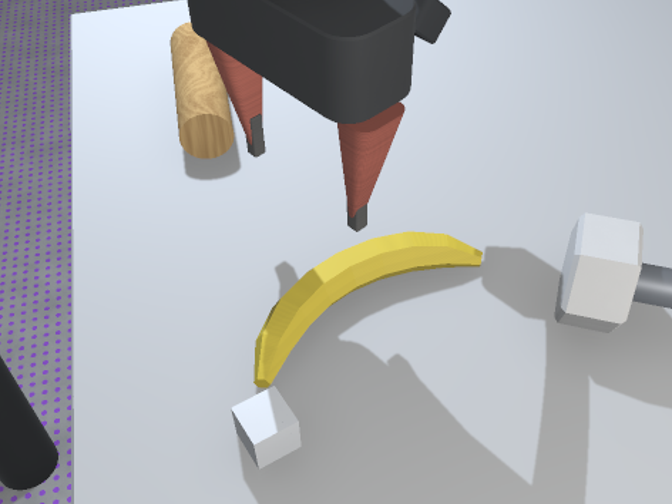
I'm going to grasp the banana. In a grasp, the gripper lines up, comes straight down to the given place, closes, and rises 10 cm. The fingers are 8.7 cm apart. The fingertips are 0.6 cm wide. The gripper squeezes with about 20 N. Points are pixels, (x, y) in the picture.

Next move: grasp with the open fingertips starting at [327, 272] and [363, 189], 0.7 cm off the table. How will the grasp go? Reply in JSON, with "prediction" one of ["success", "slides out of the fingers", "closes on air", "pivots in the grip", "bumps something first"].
{"prediction": "bumps something first"}
